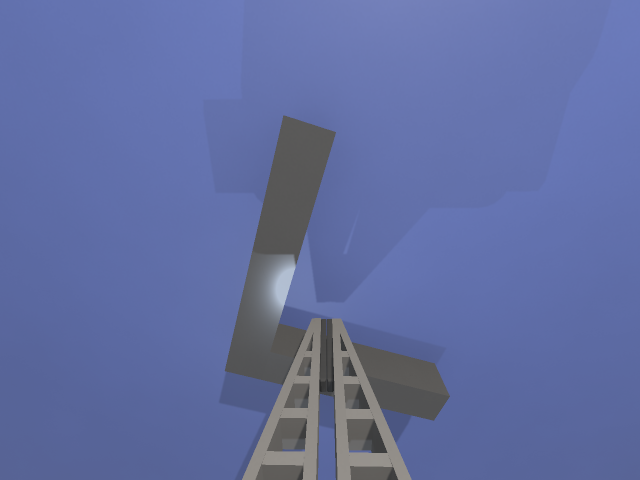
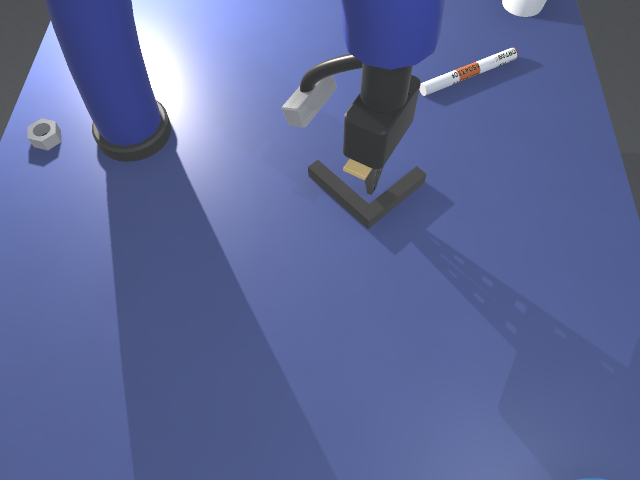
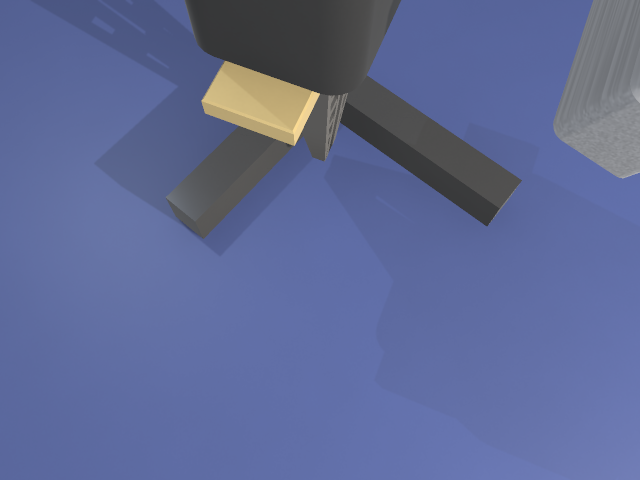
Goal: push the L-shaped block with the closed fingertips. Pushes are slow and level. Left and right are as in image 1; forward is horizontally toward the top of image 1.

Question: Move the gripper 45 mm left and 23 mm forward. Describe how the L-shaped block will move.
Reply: It slides along with almost no turn.

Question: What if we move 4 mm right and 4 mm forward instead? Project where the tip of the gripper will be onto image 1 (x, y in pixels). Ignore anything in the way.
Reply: [337, 315]

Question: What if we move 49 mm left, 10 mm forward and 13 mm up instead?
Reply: [183, 324]

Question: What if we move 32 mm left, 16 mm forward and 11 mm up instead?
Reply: [234, 305]
